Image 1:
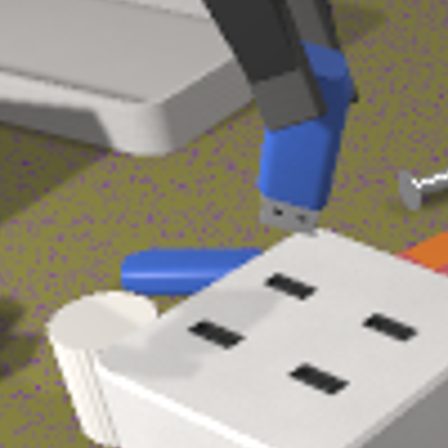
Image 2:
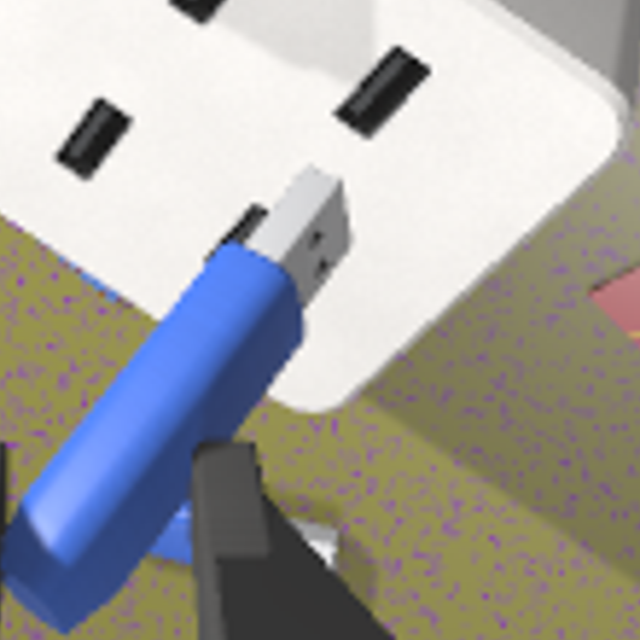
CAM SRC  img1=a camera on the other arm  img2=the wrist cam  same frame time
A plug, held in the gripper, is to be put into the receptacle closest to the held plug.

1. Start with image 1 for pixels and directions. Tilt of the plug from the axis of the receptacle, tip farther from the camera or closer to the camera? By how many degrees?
26° farther
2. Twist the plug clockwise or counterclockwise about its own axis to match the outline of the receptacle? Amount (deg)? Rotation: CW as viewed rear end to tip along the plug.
32° clockwise
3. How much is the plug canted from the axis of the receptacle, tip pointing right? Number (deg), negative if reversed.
-12
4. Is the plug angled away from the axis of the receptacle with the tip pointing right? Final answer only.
No
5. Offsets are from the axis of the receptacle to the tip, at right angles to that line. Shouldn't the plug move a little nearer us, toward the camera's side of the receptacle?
No
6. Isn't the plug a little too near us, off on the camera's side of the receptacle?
Yes
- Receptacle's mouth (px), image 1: (290, 286)
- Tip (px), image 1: (288, 222)
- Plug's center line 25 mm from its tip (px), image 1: (301, 149)
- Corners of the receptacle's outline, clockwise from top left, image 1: (262, 283), (277, 273), (318, 289), (303, 300)
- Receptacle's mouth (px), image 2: (382, 93)
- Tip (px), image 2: (331, 204)
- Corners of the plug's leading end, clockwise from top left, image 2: (306, 162), (343, 179), (354, 244), (319, 227)
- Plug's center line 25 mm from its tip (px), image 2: (192, 385)
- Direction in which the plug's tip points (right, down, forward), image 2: [0.60, -0.69, 0.40]
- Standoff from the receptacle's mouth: 17.7 mm
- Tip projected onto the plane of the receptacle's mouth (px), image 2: (365, 113)
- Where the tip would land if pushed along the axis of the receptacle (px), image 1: (302, 291)
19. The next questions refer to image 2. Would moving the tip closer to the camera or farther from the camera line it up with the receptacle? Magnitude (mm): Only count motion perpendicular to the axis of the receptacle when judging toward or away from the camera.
3.4 mm closer
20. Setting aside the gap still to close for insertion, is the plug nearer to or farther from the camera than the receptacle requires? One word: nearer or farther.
farther
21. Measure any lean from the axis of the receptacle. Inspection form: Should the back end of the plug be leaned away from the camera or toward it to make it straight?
The back end should be leaned 24° toward the camera.
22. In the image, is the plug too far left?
Yes
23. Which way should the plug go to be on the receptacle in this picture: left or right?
right
